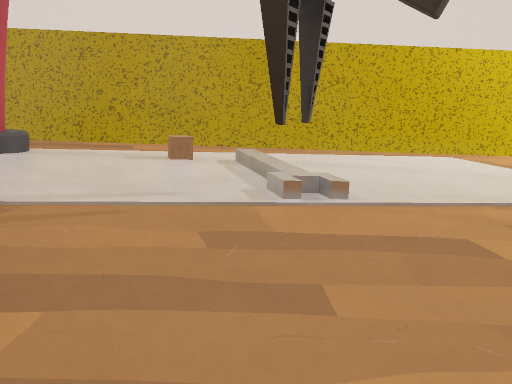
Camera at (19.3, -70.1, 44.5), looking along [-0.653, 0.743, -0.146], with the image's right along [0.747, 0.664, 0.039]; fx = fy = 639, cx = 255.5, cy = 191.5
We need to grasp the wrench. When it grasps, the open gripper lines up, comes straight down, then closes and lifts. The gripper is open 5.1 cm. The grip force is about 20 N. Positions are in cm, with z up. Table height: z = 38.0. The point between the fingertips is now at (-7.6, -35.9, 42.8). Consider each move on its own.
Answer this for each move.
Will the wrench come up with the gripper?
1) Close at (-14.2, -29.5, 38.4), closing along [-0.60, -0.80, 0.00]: Yes
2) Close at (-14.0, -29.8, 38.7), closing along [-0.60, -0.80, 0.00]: Yes
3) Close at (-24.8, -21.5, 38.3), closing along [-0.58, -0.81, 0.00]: No
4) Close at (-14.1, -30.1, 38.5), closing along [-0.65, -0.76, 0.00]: Yes
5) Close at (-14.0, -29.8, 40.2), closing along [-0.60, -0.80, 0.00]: No
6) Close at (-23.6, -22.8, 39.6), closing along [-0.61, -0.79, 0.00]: No
